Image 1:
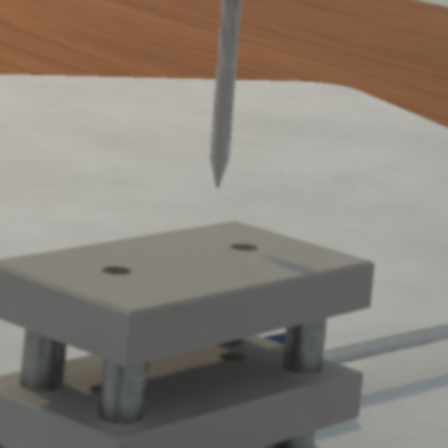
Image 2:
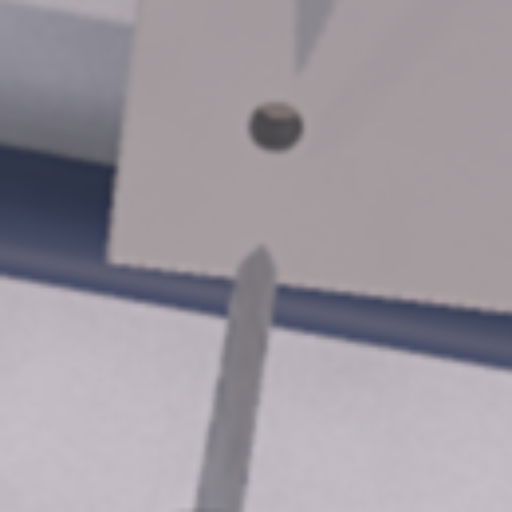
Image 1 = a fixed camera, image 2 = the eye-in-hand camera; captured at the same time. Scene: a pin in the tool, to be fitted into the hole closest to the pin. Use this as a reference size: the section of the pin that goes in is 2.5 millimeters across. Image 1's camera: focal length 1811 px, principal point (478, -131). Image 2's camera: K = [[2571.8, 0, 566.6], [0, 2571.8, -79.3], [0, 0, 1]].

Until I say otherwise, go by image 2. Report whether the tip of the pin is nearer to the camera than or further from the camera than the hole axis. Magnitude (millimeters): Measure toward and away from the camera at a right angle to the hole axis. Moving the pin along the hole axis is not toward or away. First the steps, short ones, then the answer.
Image 2: tip at (262, 246), hole at (275, 127)
Image 1: tip at (217, 187), hole at (244, 247)
Let g be the gap along the axis, d the offset away from image 2's camera, and s the offset to the right in image 2
s ≈ 0.4 mm
In image 2 it looks 7.5 mm out along the axis: 0.37 g + 0.93 d = 7.5
In image 1 it looks 7.2 mm out along the axis: 0.97 g + 0.17 d - 0.17 s = 7.2
Solving: g = 6.5 mm, d = 5.5 mm
=> Further, 5.5 mm
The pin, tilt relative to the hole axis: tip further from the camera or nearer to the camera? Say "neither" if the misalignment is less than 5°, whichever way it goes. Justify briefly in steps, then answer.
If it were straight, the pin would be seen about 25° from end-on
It's seen about 27° from end-on
Its back end leans 27 - 25 = 2° further from the camera, so its tip points nearer to the camera
=> neither
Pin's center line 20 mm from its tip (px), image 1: (229, 31)
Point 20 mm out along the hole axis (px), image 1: (260, 90)
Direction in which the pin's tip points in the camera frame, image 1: [-0.08, 1.00, 0.00]
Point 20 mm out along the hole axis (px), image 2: (253, 257)
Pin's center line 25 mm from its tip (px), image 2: (227, 455)
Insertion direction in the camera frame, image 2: [-0.04, -0.29, 0.95]
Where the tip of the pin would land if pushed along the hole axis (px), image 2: (268, 205)
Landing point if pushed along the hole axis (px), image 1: (212, 238)
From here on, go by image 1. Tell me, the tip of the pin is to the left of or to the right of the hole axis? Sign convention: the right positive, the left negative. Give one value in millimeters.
-4.2
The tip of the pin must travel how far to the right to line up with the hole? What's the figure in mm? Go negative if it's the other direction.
4.2
